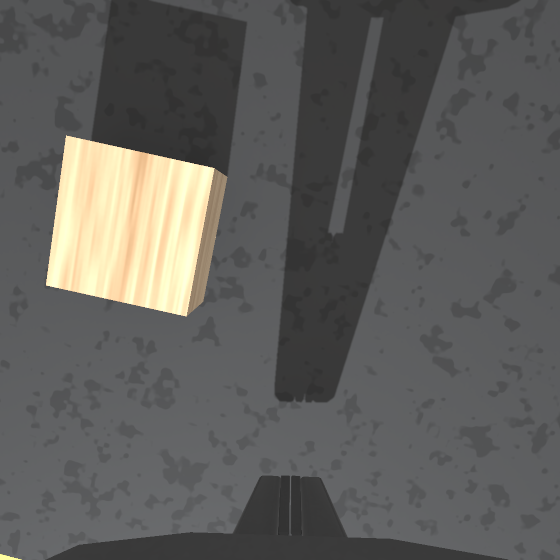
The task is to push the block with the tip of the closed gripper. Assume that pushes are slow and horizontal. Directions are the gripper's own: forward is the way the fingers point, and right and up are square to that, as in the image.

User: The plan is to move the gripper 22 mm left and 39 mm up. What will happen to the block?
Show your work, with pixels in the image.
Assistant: The push goes from (290, 483) to (178, 292).
In the image, it goes mostly up.
The center of mass is at (142, 227).
The push's line passes through the center of mass.
Pushing up, through the center of mass, slides it with almost no turn.
Answer: It slides along with almost no turn.

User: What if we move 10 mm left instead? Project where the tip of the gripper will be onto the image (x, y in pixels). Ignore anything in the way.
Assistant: (243, 482)

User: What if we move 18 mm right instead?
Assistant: (379, 486)

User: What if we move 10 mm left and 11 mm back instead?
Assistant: (233, 520)
